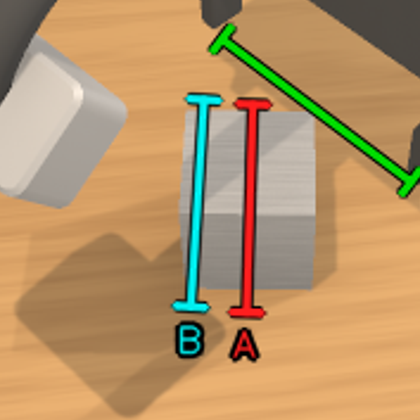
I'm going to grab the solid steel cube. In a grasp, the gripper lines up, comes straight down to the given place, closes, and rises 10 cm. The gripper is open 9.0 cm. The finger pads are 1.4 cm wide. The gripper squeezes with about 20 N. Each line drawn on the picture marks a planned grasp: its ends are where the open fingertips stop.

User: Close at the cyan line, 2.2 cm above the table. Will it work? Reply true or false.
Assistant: true
